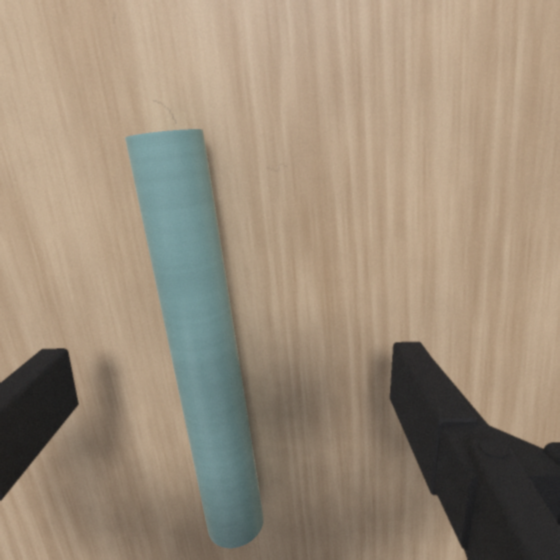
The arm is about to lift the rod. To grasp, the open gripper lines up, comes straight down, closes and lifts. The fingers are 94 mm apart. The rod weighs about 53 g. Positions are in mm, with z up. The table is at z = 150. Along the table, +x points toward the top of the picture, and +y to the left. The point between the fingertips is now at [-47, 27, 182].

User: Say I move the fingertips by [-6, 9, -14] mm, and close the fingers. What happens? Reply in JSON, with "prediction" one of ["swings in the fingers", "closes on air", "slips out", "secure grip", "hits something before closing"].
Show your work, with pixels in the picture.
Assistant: Open fingertips: [70, 370] and [349, 365]
Their height above the table: 18 mm
Way in: clear.
The fingers overlap it by 5 mm from their tips.
They meet a corner or a slope.
That's too steep for friction to hold.
Answer: {"prediction": "slips out"}

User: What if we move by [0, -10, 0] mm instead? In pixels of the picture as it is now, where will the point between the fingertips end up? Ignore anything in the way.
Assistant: [266, 374]

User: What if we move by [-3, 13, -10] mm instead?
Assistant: [194, 365]

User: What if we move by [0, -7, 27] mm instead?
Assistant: [246, 435]
